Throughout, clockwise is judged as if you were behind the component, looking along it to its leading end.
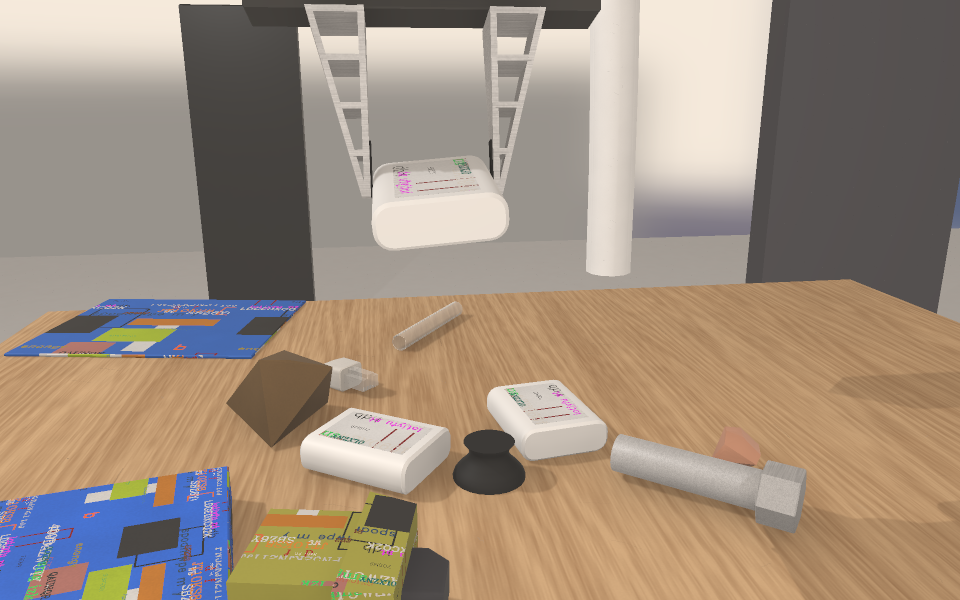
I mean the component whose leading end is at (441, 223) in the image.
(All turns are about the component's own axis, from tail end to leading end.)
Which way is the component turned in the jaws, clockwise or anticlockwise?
clockwise
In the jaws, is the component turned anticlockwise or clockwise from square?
clockwise
